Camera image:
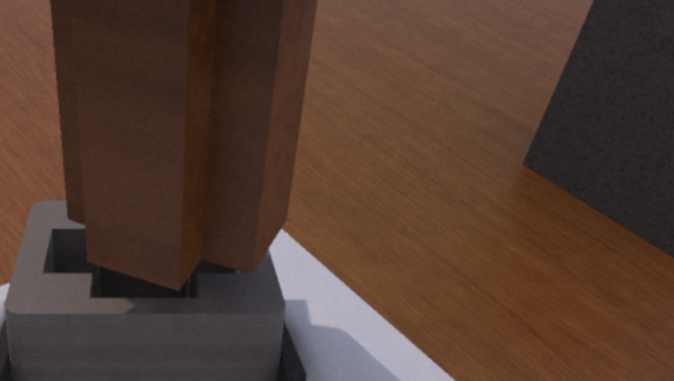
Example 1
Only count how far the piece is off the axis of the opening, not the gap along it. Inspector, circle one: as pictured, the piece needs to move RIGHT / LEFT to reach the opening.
Left

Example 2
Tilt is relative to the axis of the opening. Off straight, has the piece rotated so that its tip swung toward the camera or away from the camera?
Away from the camera

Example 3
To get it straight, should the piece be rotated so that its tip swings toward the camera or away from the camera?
Toward the camera

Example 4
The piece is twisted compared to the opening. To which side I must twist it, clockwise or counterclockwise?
Counterclockwise

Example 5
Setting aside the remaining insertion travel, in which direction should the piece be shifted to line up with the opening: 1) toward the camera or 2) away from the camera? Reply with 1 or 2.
2

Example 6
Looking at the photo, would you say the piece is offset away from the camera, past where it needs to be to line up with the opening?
No
